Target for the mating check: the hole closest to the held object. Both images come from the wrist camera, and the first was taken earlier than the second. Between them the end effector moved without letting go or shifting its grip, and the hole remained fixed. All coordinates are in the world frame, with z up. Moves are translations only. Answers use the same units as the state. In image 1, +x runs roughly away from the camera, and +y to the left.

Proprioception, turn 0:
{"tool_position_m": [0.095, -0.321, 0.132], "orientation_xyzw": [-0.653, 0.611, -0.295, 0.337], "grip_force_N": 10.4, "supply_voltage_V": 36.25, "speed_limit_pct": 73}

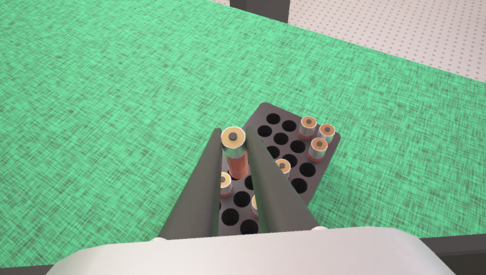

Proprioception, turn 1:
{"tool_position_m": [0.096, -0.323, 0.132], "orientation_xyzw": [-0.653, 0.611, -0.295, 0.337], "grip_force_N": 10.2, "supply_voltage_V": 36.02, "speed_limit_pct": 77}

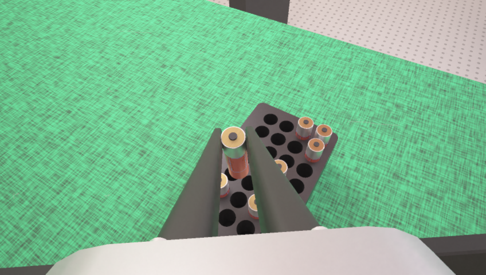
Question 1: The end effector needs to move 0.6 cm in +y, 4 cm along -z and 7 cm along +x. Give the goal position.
[0.166, -0.317, 0.092]
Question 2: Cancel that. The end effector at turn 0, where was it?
[0.095, -0.321, 0.132]
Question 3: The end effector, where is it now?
[0.096, -0.323, 0.132]
